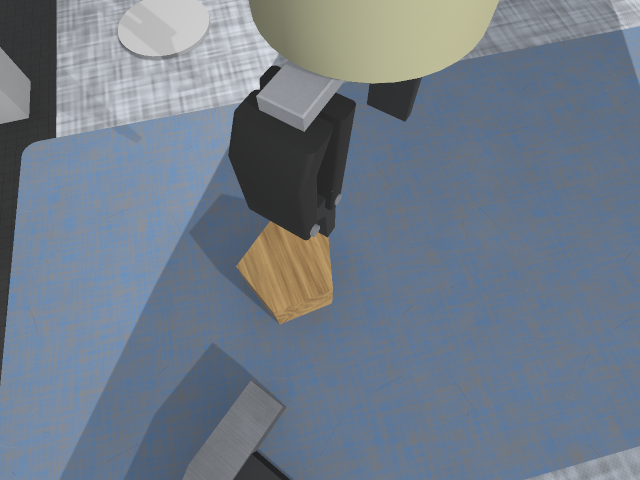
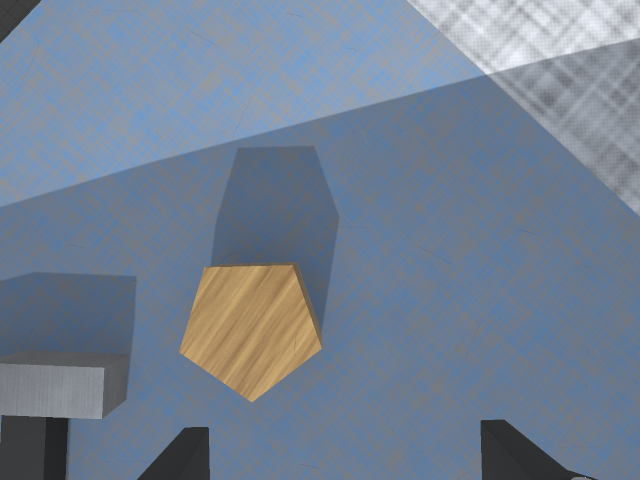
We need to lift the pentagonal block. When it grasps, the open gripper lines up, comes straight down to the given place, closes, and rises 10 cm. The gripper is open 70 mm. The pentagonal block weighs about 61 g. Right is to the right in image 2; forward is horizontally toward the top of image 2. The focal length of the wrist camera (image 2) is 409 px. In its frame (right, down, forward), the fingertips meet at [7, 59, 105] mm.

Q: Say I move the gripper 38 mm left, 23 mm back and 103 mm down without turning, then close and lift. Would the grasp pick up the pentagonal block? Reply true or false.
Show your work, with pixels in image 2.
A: Open fingertips: [190, 403] and [327, 400]
Their height above the table: 16 mm
Way in: clear.
The fingers overlap it by 20 mm from their tips.
They meet a corner or a slope.
That's too steep for friction to hold.
Answer: false

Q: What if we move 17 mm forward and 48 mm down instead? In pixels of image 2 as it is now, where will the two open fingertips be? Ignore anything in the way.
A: [244, 354] and [431, 349]

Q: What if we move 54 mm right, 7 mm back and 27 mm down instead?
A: [398, 445] and [614, 439]

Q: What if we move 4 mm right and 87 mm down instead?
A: [267, 368] and [416, 365]

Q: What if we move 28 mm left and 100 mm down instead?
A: [207, 361] and [347, 357]

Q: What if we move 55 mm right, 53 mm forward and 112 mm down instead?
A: [370, 254] and [501, 251]
